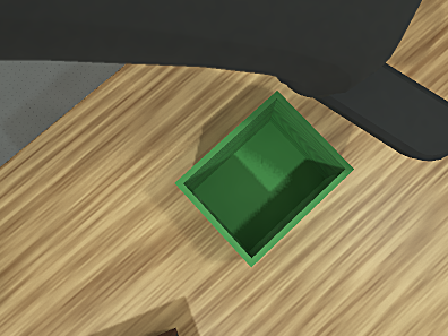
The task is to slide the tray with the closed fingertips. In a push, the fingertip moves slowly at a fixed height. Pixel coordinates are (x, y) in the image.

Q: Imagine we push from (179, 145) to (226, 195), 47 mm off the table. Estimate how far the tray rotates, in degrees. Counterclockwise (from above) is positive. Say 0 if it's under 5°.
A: 31
